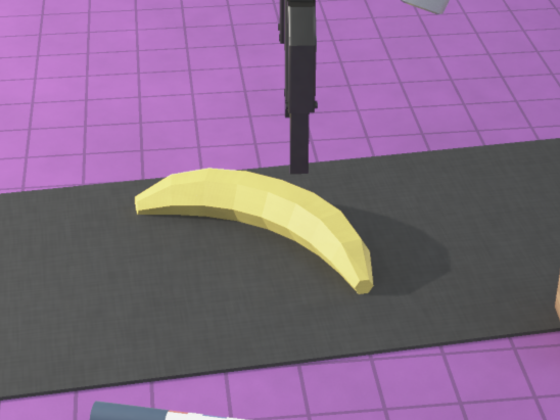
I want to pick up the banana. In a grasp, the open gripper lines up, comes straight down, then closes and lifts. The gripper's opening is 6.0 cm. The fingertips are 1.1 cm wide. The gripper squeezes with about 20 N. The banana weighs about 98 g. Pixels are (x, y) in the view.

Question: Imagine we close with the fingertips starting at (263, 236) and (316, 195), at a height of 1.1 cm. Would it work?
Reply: Yes
